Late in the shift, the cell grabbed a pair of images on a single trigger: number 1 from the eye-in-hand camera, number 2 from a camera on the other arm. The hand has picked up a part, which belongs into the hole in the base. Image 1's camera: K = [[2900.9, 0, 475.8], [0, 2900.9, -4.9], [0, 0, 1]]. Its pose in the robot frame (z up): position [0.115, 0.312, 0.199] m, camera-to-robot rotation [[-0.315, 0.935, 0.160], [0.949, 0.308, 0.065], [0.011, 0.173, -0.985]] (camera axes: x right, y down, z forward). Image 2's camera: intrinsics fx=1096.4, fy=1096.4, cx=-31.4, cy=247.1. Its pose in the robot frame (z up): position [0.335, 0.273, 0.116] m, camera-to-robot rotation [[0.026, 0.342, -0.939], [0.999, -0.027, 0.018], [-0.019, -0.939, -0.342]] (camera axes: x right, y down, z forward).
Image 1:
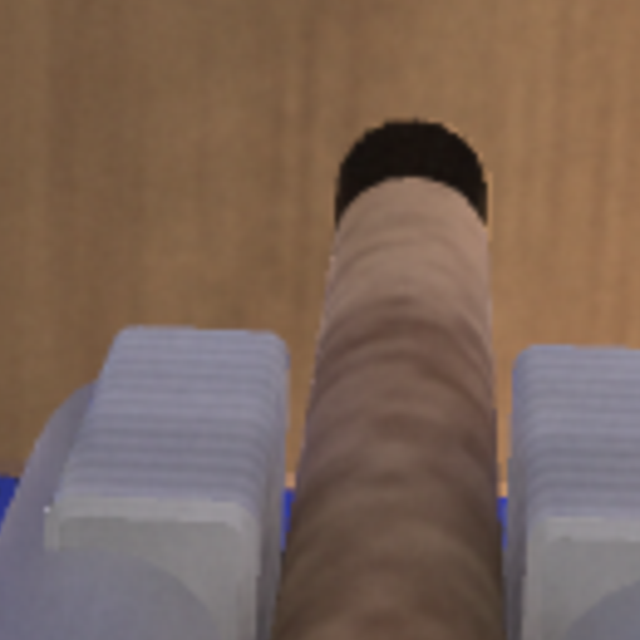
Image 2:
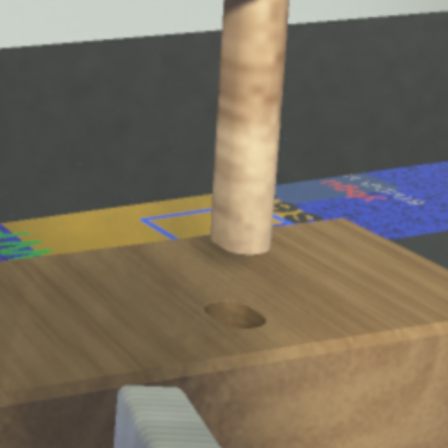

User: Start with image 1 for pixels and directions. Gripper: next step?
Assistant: It's lined up and straight, so guide it straight in.
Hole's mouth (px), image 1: [410, 227]
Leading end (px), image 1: [408, 290]
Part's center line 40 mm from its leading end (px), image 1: [393, 567]
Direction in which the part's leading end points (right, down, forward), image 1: [-0.01, -0.17, 0.98]
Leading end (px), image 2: [239, 242]
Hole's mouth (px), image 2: [234, 313]
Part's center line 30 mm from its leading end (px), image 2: [251, 72]
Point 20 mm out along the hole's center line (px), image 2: [242, 208]
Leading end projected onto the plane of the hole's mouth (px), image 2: [234, 313]
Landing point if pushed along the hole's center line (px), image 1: [411, 225]

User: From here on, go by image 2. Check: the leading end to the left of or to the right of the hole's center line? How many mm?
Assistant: 0.0 mm
